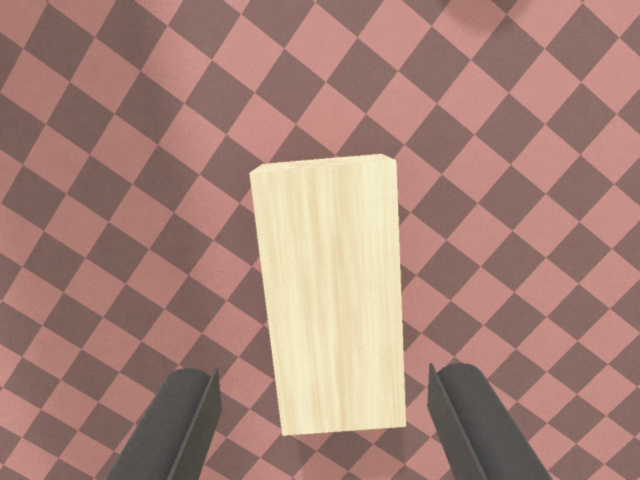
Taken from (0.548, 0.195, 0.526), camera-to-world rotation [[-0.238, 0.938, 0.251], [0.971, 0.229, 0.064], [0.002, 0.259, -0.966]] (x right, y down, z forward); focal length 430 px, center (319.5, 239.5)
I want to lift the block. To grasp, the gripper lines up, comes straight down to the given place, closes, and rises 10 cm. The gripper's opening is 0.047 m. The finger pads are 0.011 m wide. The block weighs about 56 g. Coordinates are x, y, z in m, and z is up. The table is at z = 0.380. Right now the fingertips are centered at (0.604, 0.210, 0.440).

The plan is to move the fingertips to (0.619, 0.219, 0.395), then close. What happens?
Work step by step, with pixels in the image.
Open fingertips: (268, 353) and (407, 351)
Their height above the table: 0.015 m
Way in: clear.
The fingers overlap it by 0.012 m from their tips.
Width at the pads: 0.040 m
Once gripped, the pads press on it head-on.
Weight: about 56 g
Center of mass: (332, 292), 0.021 m horizontally from the middle of where it's gripped
The pads can hold that.
Answer: It's held firmly, and lifts cleanly.
